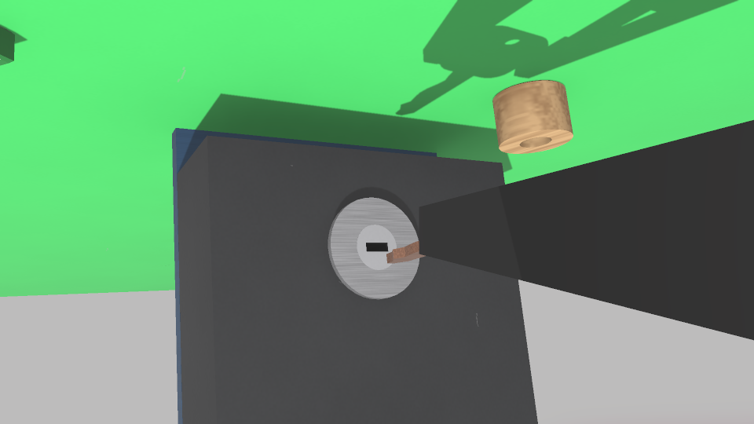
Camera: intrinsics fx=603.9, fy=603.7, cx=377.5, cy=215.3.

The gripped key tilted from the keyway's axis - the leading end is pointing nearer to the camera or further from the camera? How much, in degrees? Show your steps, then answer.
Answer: If it were straight, the gripped key would be seen about 33° from end-on
It's seen about 36° from end-on
Its rear end leans 36 - 33 = 3° further from the camera, so its leading end points nearer to the camera
Final answer: nearer, 3 deg
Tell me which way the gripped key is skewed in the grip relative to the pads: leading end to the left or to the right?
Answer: left
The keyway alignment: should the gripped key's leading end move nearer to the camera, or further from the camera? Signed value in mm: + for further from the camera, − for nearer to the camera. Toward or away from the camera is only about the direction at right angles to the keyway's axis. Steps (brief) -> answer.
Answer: Leading end at (390, 258), keyway at (377, 247)
Gap along the axis ≈ 14.6 mm
Pushed straight in, it lands at (362, 267)
Its miss has a component of 20.6 px nearer to the camera
Scale that way ≈ 3.16 px/mm
Offset = 20.6 / 3.16 = 6.5 mm
Final answer: 6.5
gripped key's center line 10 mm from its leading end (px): (413, 251)
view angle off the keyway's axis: 32 deg
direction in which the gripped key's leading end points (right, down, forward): [-0.54, 0.24, 0.81]
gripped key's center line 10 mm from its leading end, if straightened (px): (412, 251)
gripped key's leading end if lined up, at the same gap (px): (405, 236)
